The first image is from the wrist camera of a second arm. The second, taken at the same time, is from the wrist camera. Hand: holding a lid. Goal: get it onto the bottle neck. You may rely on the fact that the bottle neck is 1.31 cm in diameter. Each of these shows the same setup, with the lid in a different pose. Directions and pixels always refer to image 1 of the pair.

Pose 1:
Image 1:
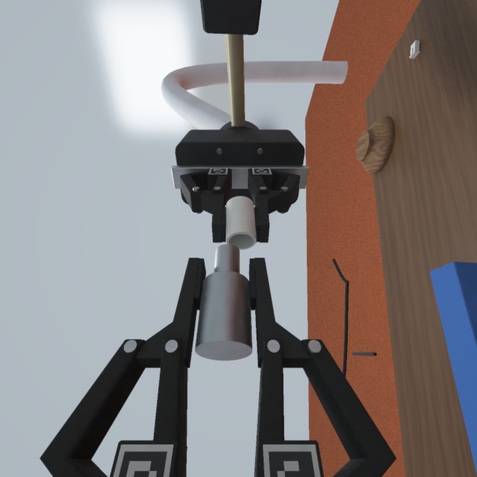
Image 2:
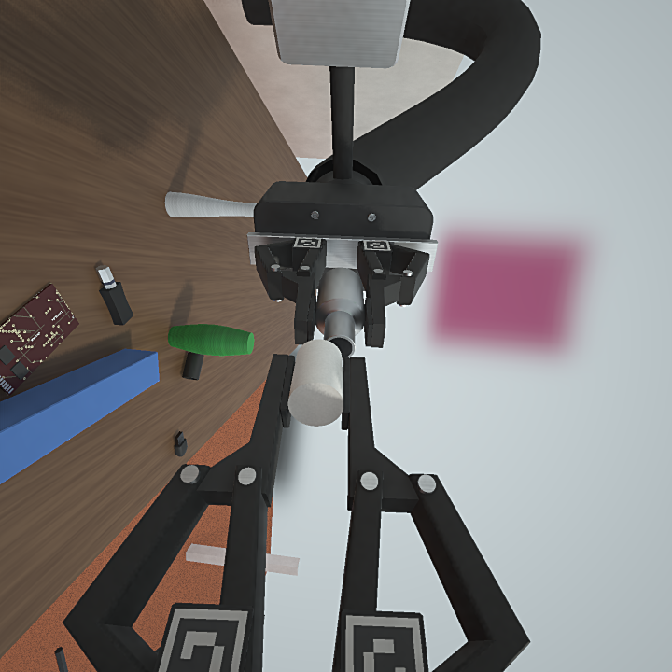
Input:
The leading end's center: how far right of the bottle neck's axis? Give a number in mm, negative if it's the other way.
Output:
7
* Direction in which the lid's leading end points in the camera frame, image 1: [0.02, 0.81, -0.59]
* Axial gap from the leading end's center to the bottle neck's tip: 7 mm

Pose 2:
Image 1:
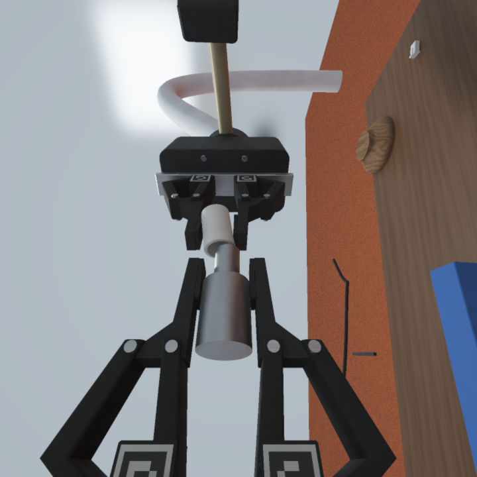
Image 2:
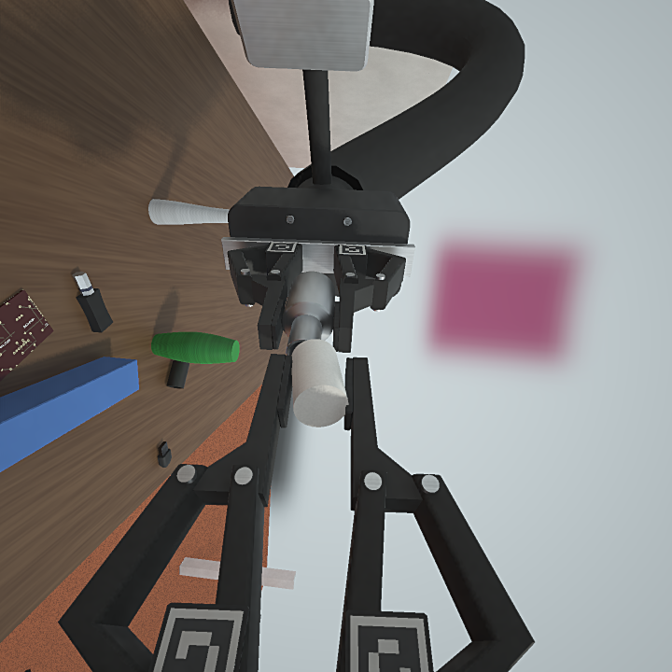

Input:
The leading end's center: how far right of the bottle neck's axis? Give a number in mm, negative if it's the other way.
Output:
-4
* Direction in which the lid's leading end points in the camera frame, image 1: [0.15, 0.76, -0.63]
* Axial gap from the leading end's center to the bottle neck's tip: 2 mm
